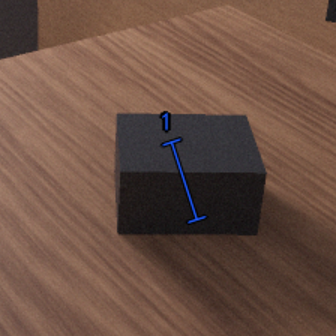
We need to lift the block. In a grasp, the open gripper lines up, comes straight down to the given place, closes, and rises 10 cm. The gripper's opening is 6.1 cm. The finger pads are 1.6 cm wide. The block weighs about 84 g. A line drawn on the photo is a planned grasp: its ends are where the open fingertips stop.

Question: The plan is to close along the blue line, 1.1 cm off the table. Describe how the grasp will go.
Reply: It's held firmly, and lifts cleanly.
